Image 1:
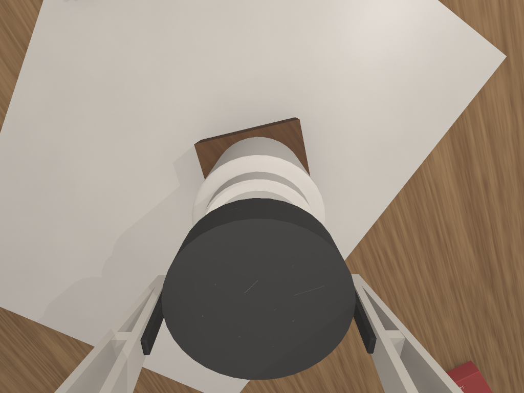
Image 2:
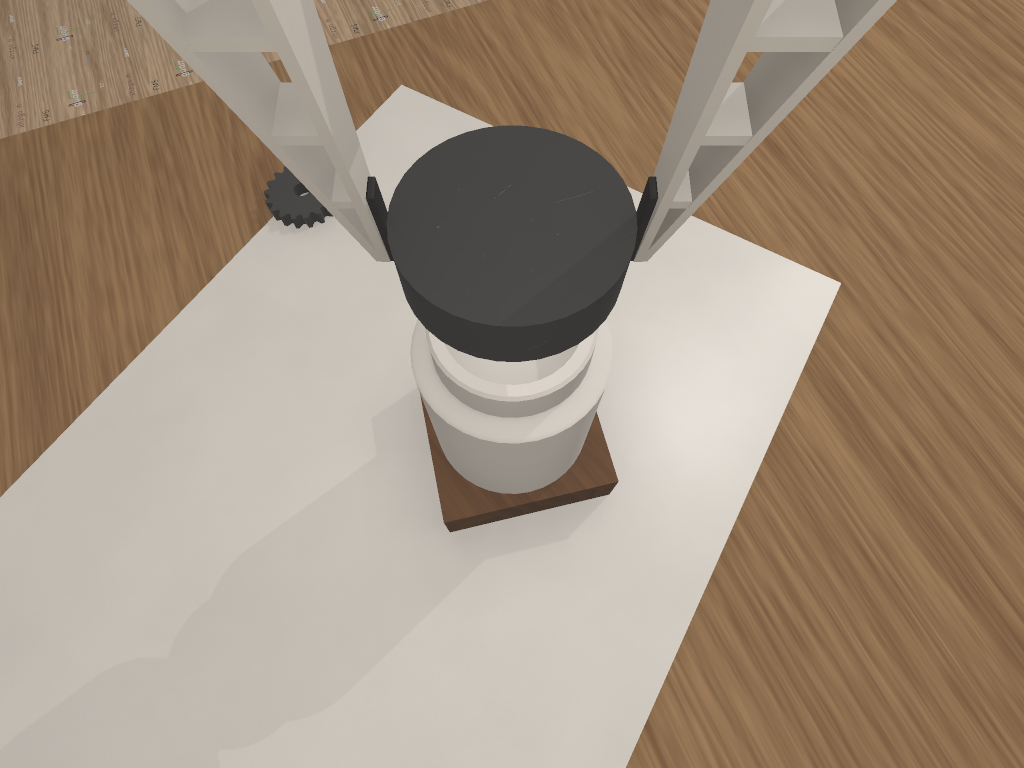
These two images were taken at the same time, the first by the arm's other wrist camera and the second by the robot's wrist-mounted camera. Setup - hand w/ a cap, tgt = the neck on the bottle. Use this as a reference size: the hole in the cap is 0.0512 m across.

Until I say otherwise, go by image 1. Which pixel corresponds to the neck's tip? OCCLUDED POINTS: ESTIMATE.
(258, 236)
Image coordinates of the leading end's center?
(258, 274)
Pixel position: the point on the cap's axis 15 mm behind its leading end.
(259, 304)
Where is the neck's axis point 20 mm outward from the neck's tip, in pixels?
(258, 261)
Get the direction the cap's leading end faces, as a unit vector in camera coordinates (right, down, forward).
[-0.01, -0.32, 0.95]
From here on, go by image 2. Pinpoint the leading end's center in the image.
(511, 262)
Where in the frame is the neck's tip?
(511, 319)
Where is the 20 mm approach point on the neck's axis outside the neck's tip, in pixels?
(511, 280)
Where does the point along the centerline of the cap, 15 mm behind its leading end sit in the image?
(512, 221)
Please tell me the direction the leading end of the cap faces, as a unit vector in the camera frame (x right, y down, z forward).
[0.00, 0.40, 0.92]
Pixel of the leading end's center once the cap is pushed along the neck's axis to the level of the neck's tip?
(511, 319)
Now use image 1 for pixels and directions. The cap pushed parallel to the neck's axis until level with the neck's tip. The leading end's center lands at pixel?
(258, 237)
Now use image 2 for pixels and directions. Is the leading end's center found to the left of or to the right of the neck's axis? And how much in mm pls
0 mm
